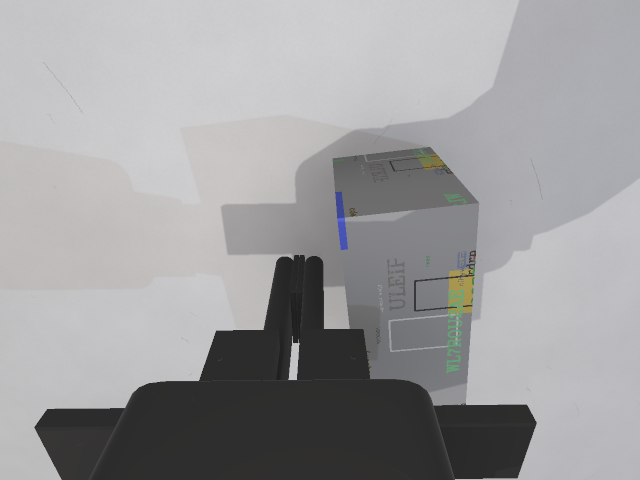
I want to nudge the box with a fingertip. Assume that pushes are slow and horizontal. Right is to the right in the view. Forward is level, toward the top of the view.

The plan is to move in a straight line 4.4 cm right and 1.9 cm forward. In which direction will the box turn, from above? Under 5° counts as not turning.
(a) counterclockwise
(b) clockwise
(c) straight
b

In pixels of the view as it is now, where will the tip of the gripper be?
(413, 237)

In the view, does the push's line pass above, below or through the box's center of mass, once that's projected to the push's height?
Above it
